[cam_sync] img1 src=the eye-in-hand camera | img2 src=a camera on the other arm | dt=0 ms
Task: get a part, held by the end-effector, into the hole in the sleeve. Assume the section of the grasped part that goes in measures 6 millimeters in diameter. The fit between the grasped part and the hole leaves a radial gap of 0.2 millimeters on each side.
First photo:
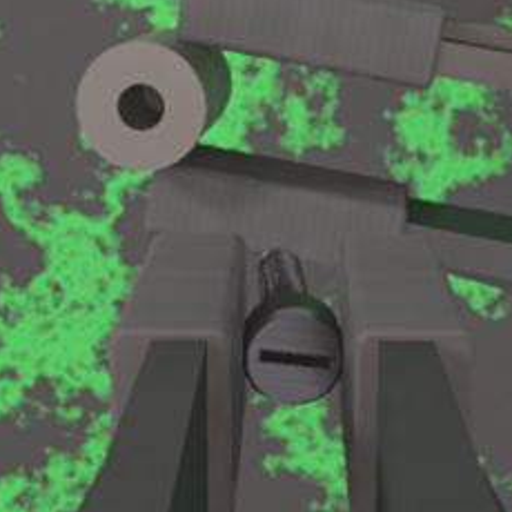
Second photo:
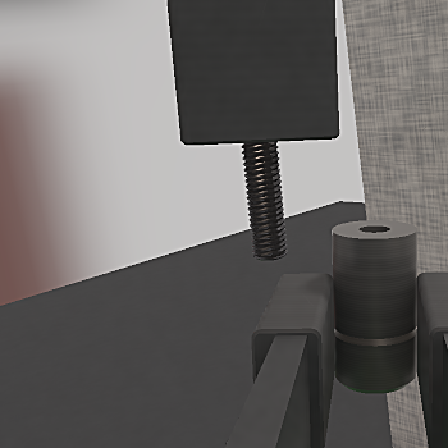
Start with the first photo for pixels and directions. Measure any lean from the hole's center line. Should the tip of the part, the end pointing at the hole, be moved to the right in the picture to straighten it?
Yes
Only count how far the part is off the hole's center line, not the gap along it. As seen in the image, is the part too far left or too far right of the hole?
Too far right
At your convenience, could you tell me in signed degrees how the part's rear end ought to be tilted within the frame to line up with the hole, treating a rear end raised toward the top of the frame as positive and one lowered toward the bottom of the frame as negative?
+3°
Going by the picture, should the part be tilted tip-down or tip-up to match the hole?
tip-down
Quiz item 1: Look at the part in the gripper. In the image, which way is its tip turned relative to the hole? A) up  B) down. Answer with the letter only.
A
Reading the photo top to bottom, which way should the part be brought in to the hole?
Toward the top
